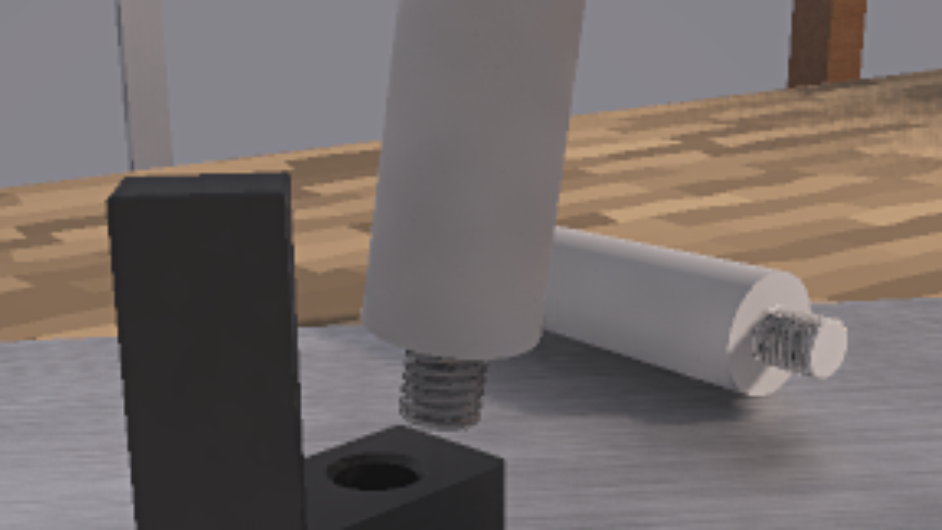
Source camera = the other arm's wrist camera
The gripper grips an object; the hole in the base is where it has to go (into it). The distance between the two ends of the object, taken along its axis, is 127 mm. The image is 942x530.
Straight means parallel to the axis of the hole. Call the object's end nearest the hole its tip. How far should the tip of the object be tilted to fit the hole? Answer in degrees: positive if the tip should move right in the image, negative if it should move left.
+7°
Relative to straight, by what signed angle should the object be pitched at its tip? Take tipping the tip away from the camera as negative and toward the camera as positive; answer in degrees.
+4°
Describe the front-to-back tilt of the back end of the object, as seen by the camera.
Leaning toward the camera
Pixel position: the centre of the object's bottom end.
[439, 415]
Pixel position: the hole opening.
[375, 471]
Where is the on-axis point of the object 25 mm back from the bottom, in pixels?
[455, 291]
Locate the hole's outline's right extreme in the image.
[418, 470]
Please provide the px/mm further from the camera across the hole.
1.9
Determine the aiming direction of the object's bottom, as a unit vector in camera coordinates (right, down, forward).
[-0.09, 0.90, 0.43]
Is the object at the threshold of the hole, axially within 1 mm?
No
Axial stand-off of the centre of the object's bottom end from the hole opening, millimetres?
11 mm
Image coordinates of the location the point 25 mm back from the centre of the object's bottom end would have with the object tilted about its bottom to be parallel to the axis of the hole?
[437, 288]
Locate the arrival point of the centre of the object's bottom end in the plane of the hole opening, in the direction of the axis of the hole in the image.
[440, 470]
